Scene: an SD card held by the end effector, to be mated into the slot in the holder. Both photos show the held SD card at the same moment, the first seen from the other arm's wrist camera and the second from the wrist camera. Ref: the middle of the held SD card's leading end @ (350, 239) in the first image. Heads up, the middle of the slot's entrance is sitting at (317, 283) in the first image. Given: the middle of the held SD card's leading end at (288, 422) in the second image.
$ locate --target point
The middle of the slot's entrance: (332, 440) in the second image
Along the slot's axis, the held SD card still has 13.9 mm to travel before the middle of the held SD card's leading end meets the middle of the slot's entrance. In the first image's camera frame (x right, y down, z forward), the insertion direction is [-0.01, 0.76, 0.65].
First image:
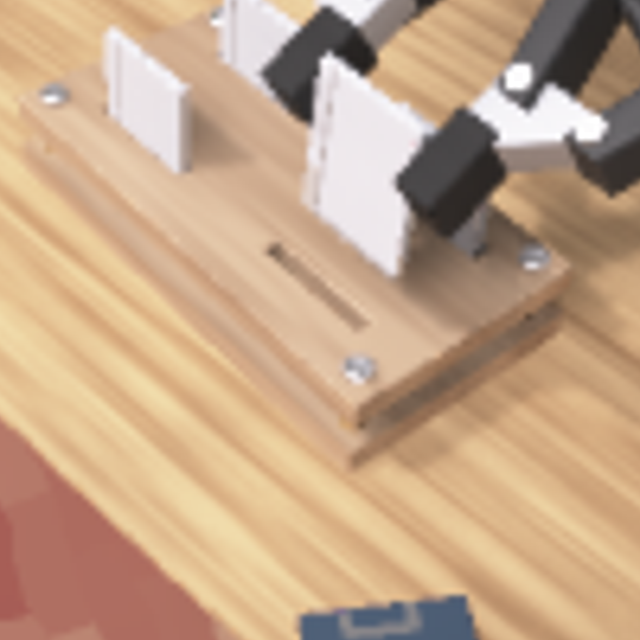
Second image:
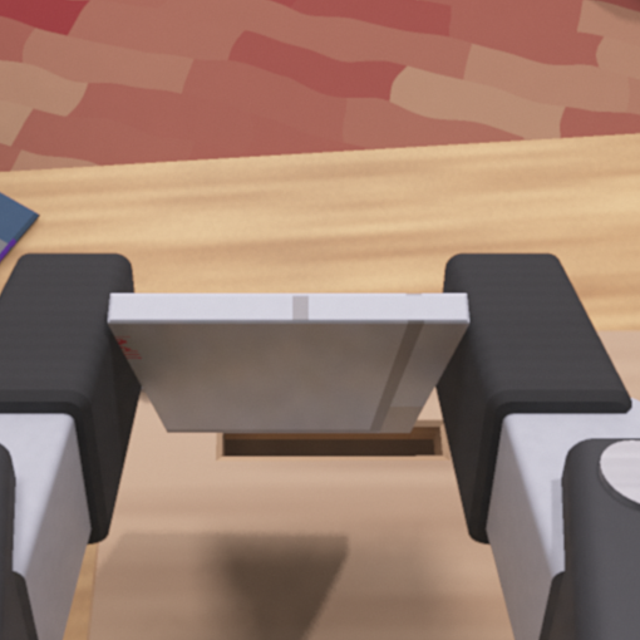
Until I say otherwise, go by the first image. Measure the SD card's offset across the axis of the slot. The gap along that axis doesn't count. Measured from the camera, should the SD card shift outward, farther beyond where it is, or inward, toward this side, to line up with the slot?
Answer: Outward

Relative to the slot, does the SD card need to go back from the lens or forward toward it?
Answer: Back from the lens, 2.2 mm.

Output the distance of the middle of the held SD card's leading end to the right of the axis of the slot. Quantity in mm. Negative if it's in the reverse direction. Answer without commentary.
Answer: 5.2

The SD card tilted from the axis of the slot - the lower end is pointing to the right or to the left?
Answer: left

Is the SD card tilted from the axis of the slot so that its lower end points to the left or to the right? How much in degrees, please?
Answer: left, 3 degrees

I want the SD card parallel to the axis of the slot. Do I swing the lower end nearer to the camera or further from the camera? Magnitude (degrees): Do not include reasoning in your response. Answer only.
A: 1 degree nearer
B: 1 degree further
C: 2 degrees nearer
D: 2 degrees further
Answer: D

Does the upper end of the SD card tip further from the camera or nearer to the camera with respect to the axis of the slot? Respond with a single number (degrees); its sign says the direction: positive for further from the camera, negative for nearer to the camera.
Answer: 2

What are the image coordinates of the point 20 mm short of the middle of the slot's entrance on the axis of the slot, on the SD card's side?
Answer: (324, 201)

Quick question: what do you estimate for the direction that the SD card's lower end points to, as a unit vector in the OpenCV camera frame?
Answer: [-0.06, 0.78, 0.63]

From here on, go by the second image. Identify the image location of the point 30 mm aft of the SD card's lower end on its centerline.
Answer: (288, 317)

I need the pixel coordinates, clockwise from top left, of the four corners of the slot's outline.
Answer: (222, 425), (441, 425), (444, 454), (221, 455)

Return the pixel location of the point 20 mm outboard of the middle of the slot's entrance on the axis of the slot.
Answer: (344, 381)

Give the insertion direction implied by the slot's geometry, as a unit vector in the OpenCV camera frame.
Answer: [-0.01, 0.50, 0.86]

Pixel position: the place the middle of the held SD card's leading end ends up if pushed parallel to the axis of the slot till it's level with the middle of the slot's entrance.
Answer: (286, 458)

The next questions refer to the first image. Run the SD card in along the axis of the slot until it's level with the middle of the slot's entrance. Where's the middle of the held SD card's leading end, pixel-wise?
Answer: (345, 295)
